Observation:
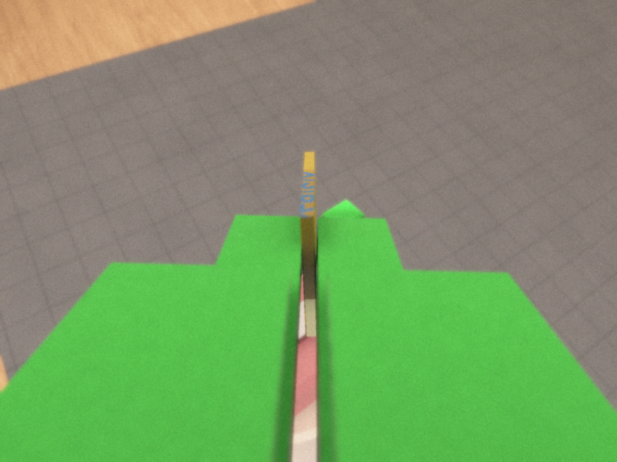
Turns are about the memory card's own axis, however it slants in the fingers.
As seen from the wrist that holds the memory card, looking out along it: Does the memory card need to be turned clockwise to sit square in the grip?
Yes
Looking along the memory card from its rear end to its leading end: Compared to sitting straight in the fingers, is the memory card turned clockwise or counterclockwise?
Counterclockwise
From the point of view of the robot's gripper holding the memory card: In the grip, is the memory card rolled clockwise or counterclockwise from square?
Counterclockwise
